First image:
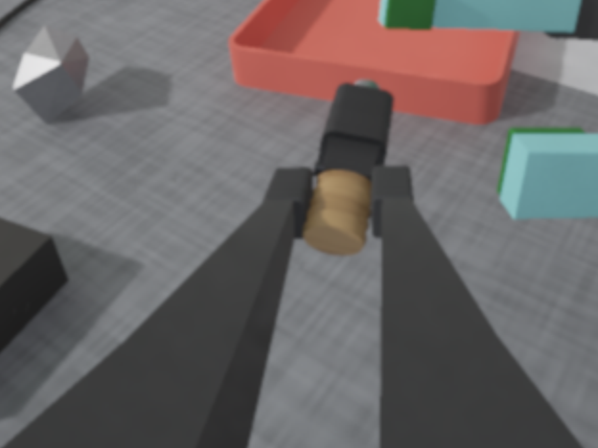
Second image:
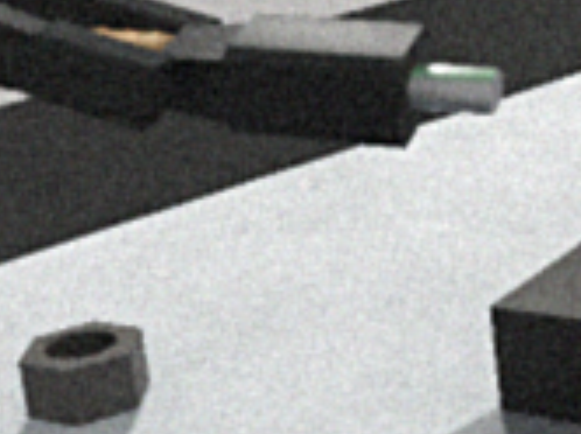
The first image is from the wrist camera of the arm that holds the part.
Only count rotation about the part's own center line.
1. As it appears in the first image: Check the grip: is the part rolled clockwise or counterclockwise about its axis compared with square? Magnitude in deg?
Clockwise, 11°
